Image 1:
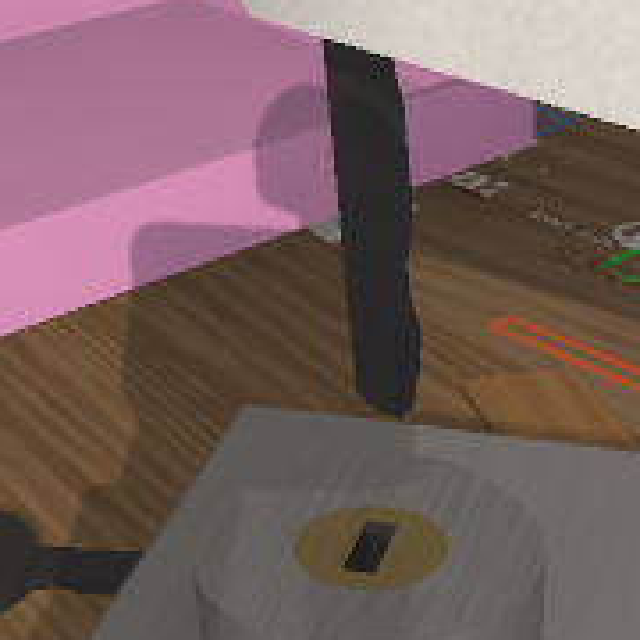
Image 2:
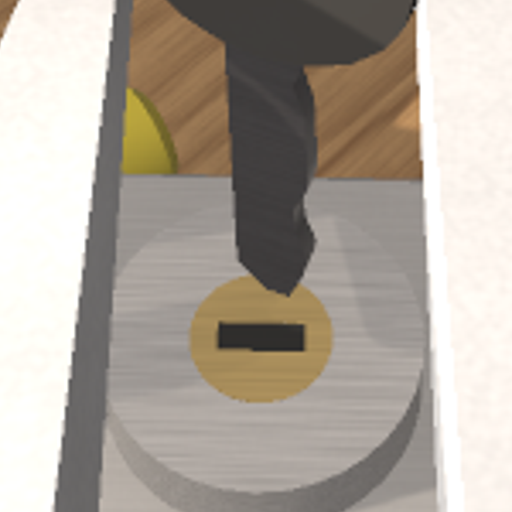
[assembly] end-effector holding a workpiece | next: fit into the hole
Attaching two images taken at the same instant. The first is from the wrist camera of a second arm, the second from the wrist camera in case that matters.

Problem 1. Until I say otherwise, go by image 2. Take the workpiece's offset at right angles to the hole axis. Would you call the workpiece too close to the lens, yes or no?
Yes
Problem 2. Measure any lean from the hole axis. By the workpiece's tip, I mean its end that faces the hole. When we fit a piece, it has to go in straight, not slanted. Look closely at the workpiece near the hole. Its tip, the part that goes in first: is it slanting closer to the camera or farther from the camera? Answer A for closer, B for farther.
A
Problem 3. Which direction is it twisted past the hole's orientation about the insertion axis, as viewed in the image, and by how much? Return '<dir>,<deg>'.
clockwise,20.0
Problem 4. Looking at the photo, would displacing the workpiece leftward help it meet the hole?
Yes
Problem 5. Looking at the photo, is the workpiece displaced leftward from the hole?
No
